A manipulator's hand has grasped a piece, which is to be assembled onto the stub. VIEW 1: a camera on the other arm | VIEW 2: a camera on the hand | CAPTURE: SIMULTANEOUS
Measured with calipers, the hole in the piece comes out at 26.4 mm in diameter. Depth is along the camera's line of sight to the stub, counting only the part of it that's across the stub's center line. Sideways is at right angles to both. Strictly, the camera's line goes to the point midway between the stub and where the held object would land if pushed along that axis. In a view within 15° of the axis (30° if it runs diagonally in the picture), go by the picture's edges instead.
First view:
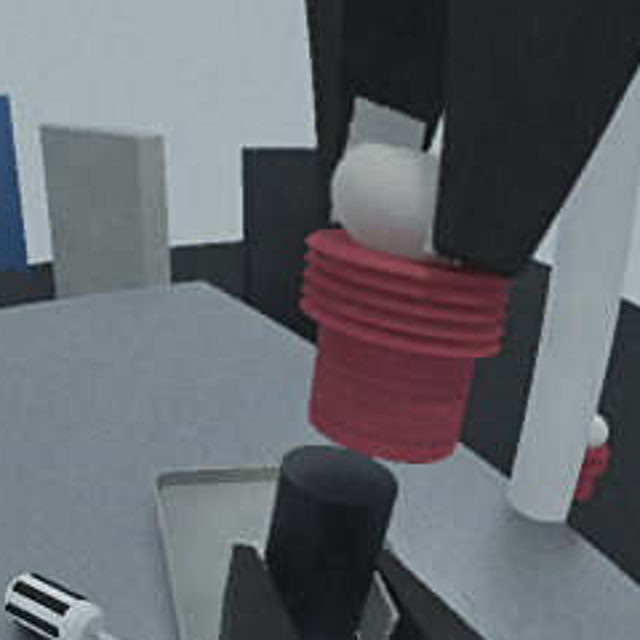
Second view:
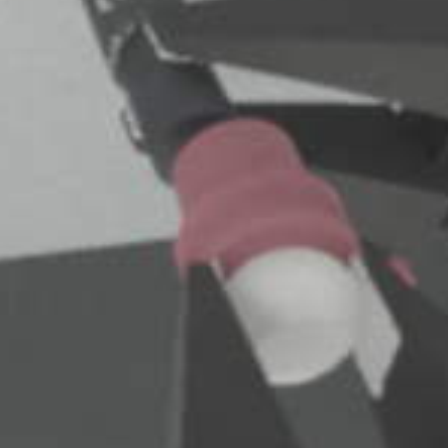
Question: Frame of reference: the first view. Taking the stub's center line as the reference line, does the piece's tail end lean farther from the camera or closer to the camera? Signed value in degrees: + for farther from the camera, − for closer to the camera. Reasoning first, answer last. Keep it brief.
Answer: If it were straight, the piece would be seen about 67° from end-on
It's seen about 69° from end-on
Its tail end leans 69 - 67 = 2° farther from the camera, so its leading end points closer to the camera
=> 2
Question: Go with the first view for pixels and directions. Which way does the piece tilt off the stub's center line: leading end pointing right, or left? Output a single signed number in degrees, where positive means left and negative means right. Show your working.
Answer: Leading end at [381, 429]
50 mm back along its center line: [420, 166]
If it were straight, that would be at [427, 168]
The difference has a component of 7.8 px left
At about 5.89 px/mm, that's 7.8 / 5.89 = 1.3 mm
Its tail end leans asin(1.3 / 50) = 1° that way, so its leading end points right
=> -1
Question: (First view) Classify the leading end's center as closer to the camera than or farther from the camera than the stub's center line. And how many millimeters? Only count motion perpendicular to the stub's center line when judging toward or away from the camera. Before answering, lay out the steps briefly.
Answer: The first view: leading end at [381, 429], stub at [340, 473]
The second view: leading end at [234, 169], stub at [201, 153]
Let g be the gap along the axis, d the offset away from the first view's camera, and s the offset to the right in the first view
s ≈ 6.1 mm
In the first view it looks 10.2 mm out along the axis: 0.9 g + 0.45 d - 0.01 s = 10.2
In the second view it looks 6.2 mm out along the axis: 0.68 g - 0.64 d - 0.35 s = 6.2
Solving: g = 11.7 mm, d = -0.6 mm
=> Closer, 0.6 mm
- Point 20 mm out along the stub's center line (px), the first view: [359, 380]
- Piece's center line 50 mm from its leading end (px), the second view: [297, 342]
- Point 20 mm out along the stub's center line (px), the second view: [225, 210]
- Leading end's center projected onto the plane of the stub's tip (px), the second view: [219, 137]
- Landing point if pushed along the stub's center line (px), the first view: [369, 482]
